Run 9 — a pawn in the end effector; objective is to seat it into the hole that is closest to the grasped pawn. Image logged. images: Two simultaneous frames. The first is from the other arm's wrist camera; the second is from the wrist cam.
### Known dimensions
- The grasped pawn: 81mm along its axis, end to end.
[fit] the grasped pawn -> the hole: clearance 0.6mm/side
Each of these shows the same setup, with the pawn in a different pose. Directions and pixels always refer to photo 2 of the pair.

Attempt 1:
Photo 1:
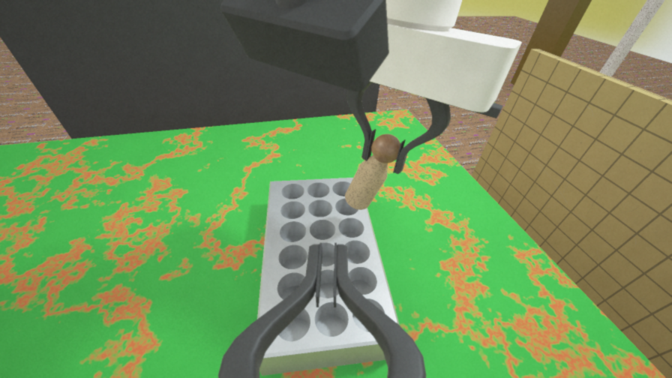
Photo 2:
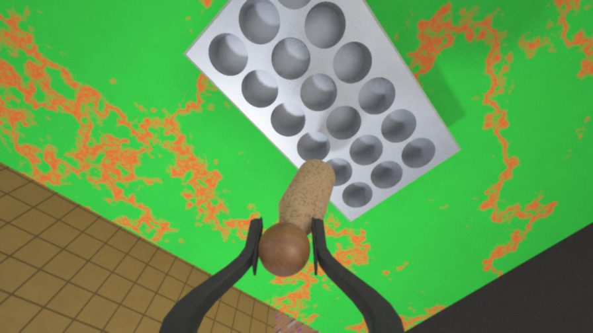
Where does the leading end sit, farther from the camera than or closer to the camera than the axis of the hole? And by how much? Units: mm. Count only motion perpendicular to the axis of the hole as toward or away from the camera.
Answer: farther, 6.4 mm
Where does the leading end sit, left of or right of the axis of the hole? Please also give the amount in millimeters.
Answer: left, 1.0 mm
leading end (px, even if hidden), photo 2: (316, 176)
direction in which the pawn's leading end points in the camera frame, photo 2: [0.28, -0.43, 0.86]

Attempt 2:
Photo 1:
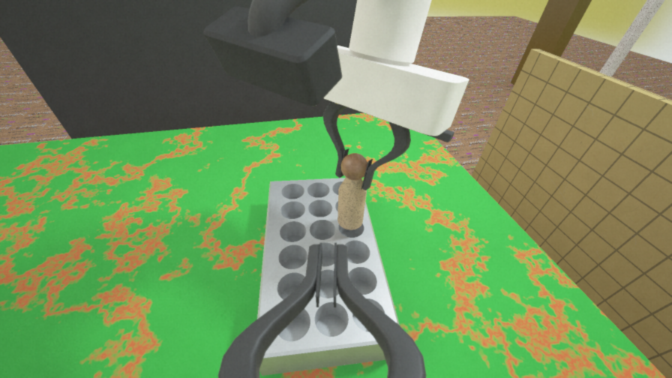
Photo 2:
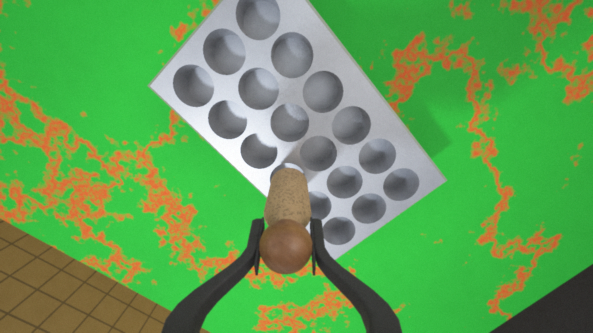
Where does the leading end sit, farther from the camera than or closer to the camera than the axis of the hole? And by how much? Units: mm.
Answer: closer, 1.7 mm
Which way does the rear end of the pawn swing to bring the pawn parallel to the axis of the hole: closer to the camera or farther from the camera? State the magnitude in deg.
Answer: farther, 1.0°
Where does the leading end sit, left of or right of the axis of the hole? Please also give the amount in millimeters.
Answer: right, 1.3 mm
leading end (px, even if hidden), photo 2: (288, 184)
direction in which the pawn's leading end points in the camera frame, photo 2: [-0.01, -0.32, 0.95]

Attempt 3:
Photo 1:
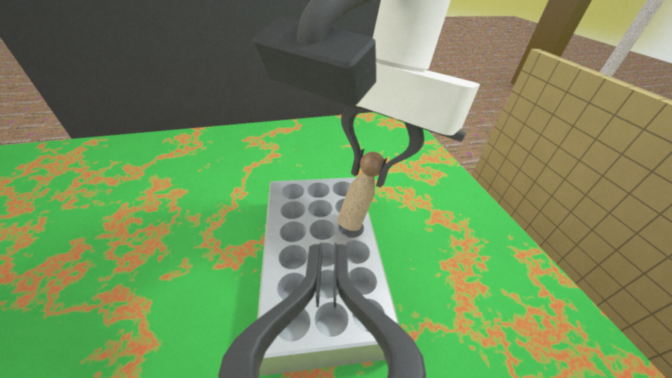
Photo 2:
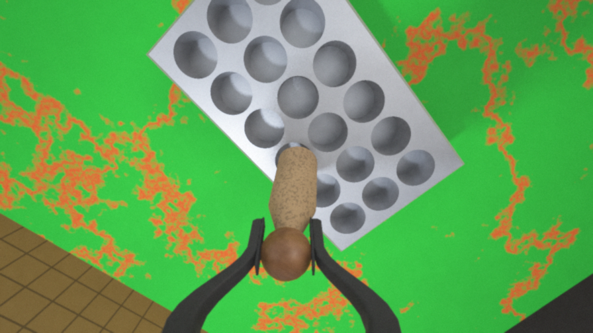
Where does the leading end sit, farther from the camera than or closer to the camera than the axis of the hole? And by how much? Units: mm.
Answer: closer, 1.5 mm
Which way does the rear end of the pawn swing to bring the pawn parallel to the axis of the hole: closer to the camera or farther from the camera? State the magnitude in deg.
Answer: closer, 19.6°
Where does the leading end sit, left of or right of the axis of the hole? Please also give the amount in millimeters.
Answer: right, 2.5 mm
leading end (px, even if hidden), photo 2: (297, 162)
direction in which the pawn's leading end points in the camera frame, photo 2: [0.08, -0.61, 0.79]
